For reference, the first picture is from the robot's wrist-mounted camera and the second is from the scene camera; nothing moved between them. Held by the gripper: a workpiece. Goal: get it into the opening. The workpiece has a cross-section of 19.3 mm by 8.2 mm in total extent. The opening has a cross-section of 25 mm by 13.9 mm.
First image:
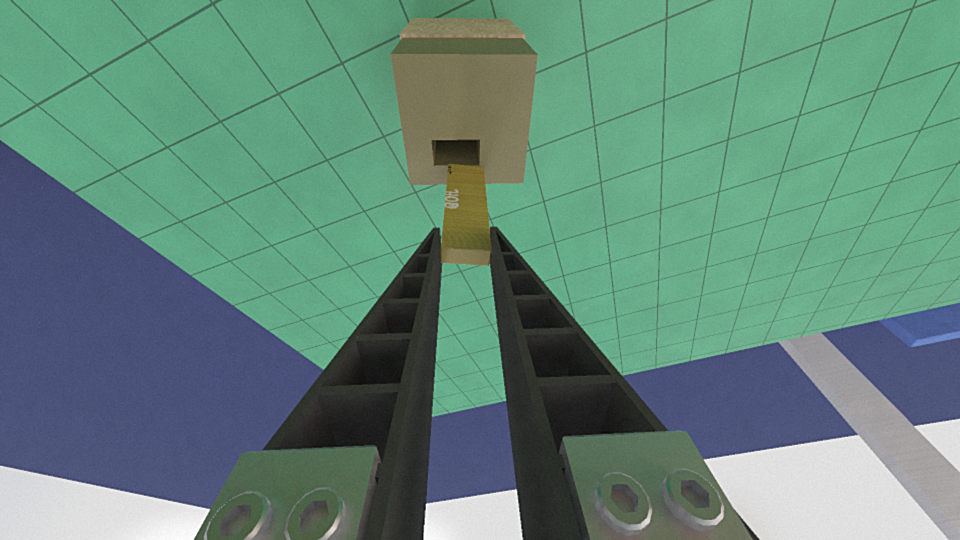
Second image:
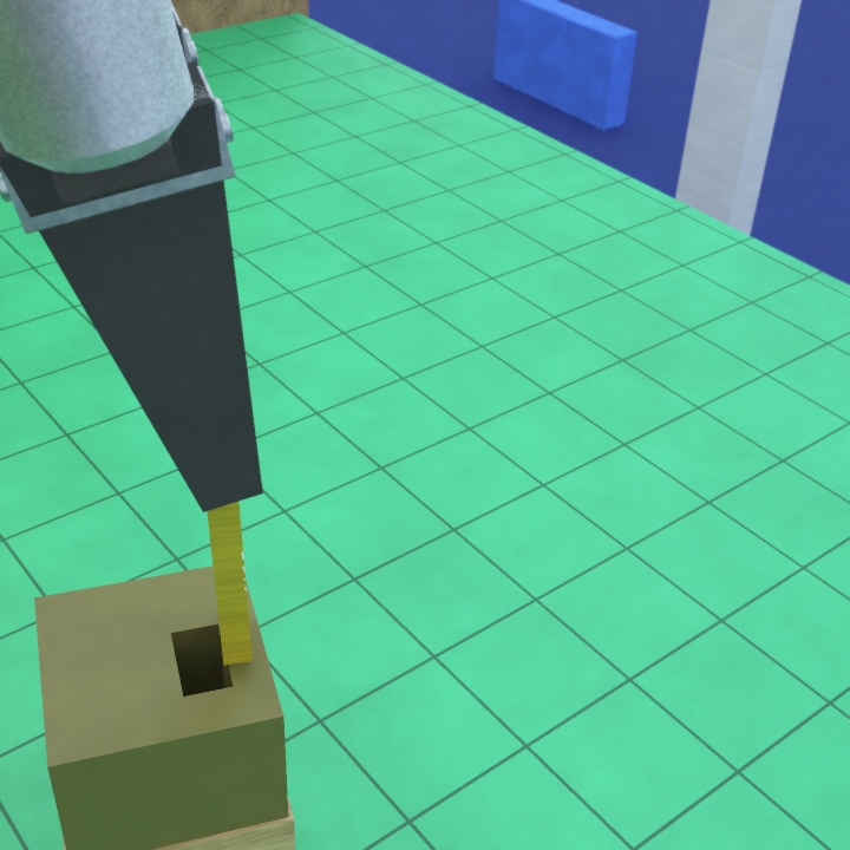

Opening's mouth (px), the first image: (456, 152)
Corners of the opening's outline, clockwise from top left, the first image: (431, 140), (480, 139), (479, 165), (433, 165)

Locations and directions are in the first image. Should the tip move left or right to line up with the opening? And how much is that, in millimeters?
4.7 mm left

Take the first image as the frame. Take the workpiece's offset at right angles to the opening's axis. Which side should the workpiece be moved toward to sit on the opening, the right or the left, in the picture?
left

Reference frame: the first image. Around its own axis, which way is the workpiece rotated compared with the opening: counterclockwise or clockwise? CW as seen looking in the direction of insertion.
Clockwise

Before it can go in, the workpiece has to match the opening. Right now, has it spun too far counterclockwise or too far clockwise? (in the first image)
clockwise
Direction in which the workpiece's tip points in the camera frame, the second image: [-0.03, 0.79, 0.61]

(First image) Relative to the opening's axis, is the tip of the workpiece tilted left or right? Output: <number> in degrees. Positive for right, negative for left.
1.3

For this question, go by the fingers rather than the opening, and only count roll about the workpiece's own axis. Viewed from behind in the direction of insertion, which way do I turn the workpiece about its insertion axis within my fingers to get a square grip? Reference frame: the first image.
Anticlockwise

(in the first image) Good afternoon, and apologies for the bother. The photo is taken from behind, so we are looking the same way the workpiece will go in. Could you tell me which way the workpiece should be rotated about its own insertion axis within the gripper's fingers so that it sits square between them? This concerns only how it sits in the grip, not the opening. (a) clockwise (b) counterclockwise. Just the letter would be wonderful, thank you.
b
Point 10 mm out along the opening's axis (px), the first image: (456, 161)
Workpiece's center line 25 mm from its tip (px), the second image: (229, 578)
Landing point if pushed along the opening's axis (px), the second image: (235, 640)
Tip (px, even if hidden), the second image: (235, 639)
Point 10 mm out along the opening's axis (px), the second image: (198, 634)
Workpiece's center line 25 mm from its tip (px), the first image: (465, 194)
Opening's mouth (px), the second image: (201, 659)
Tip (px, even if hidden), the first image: (465, 172)
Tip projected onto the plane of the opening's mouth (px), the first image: (465, 171)

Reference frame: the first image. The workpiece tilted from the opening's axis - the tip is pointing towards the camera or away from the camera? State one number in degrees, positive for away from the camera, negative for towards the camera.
0.9

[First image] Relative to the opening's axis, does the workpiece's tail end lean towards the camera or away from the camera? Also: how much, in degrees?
0.9° towards

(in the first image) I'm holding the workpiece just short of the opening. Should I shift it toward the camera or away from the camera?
I should shift it toward the camera.

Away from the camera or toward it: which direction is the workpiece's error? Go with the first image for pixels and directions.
Away from the camera.

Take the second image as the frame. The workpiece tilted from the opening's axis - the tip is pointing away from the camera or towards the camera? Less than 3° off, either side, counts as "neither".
neither
